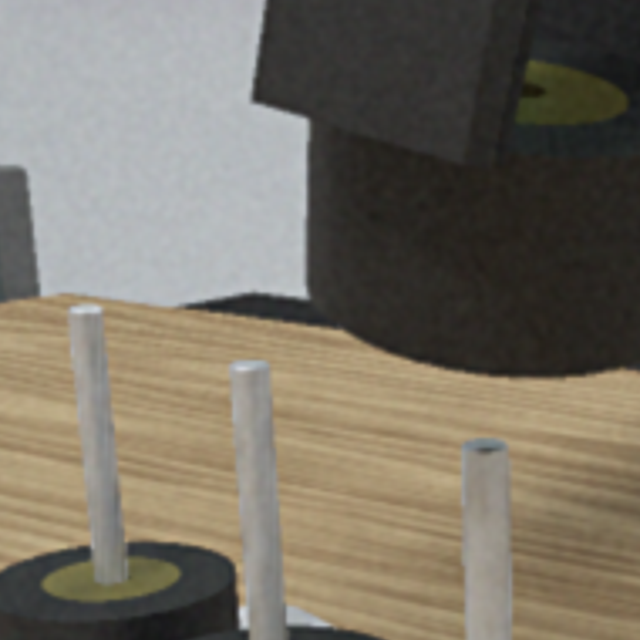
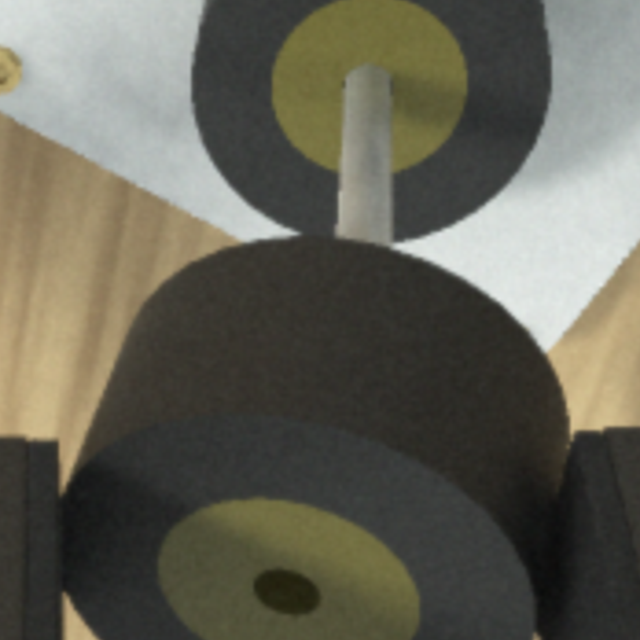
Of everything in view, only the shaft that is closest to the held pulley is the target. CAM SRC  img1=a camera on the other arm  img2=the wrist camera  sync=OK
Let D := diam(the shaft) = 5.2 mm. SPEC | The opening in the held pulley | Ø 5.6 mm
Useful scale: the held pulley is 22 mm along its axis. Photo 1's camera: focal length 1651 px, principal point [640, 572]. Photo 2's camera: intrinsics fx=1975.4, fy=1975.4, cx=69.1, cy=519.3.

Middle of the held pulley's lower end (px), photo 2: [340, 408]
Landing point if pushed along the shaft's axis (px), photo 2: [344, 314]
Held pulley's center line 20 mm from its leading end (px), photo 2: [291, 577]
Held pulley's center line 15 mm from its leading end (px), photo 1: [512, 155]
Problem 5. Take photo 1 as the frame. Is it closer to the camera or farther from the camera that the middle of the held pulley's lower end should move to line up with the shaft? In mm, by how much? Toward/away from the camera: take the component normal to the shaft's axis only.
Farther, 3 mm
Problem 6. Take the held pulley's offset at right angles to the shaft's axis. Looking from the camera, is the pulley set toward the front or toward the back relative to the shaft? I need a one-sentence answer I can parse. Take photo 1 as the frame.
It is set toward the front.
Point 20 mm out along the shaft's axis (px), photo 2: [358, 408]
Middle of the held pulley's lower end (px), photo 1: [499, 298]
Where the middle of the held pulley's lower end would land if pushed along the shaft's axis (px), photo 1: [502, 448]
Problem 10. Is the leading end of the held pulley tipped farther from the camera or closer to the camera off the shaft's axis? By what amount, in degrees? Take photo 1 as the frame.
Farther, 13°
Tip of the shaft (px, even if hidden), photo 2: [362, 289]
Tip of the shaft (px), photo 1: [484, 442]
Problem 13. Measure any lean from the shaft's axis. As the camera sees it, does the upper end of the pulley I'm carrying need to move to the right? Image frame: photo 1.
No
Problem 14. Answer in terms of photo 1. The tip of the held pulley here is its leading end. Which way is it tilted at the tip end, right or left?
left
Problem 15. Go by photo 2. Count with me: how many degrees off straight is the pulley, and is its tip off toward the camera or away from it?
11 degrees, toward the camera.
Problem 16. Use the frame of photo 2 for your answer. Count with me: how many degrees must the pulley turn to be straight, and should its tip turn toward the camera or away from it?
11 degrees, away from the camera.
